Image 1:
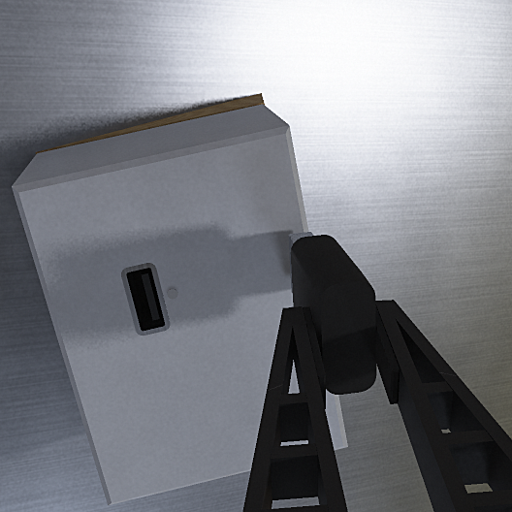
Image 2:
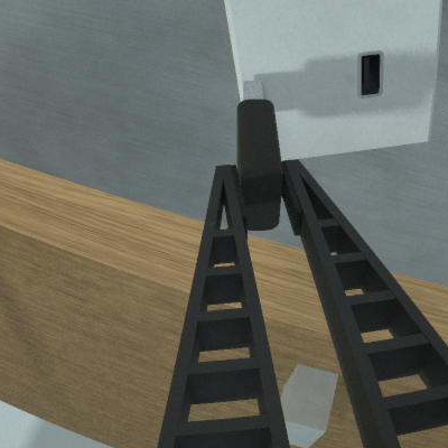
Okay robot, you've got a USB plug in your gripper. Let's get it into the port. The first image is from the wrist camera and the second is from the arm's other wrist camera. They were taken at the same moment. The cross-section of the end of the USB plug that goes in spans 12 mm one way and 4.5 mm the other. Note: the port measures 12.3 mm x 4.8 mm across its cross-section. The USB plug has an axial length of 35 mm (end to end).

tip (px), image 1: (301, 262)
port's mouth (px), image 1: (145, 299)
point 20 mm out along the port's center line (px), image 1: (145, 341)
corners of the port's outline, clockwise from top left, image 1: (125, 272), (150, 267), (165, 325), (141, 331)
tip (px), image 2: (252, 100)
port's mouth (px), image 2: (370, 75)
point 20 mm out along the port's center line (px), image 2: (390, 126)
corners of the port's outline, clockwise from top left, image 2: (361, 55), (380, 53), (379, 93), (361, 95)
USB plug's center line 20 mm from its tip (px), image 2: (256, 153)
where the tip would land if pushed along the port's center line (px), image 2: (251, 94)
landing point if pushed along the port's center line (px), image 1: (298, 258)
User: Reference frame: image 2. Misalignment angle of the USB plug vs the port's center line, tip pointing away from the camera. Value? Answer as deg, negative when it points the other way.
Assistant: 2
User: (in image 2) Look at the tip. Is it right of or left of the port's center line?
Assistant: left
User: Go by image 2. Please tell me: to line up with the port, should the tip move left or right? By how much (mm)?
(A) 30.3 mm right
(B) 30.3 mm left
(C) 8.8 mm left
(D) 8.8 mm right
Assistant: A
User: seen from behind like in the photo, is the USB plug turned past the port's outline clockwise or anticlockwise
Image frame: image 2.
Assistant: clockwise
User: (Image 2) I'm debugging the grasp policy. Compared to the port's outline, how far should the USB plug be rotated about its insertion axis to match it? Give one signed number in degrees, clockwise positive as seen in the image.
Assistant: -7°
